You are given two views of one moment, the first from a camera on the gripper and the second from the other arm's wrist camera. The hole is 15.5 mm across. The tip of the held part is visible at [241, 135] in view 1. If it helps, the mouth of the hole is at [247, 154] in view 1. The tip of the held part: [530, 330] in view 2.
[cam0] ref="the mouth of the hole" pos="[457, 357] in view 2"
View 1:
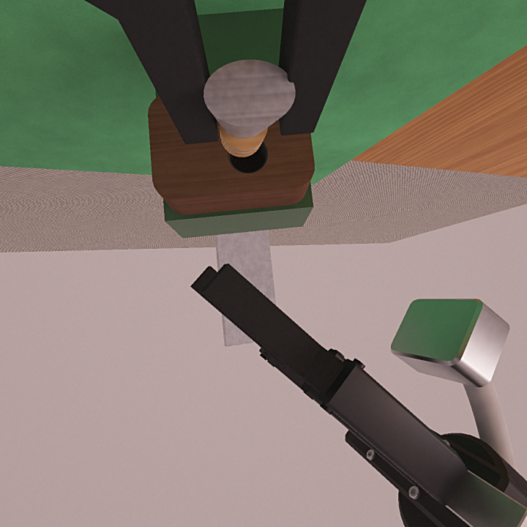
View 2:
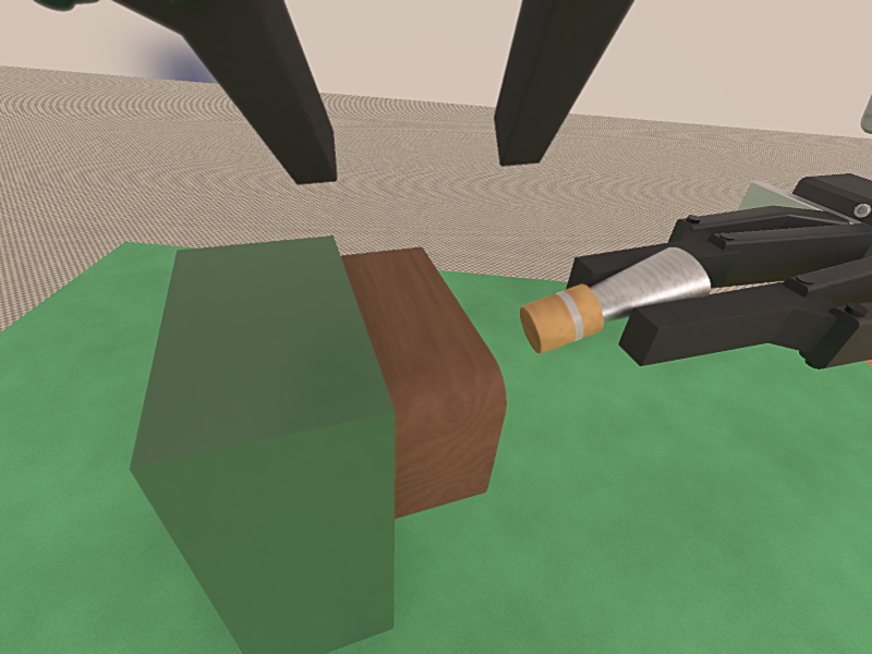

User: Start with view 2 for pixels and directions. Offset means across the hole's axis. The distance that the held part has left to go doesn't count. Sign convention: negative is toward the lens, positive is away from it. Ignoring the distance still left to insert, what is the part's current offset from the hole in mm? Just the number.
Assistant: -1
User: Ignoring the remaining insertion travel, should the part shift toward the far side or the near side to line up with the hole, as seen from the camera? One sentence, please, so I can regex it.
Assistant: It should shift toward the far side.
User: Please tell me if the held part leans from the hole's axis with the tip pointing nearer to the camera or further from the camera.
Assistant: Further
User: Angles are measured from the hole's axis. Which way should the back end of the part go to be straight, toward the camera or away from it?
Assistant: Away from the camera, by 14°.
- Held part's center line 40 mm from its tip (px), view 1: [247, 105]
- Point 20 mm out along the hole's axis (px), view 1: [246, 130]
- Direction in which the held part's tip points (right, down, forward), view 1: [-0.10, -0.16, 0.98]
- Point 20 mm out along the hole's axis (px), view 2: [521, 345]
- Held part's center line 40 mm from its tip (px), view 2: [655, 283]
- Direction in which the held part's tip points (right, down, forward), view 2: [-0.94, 0.34, -0.07]
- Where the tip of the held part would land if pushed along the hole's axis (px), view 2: [455, 343]
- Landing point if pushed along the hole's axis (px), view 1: [243, 161]
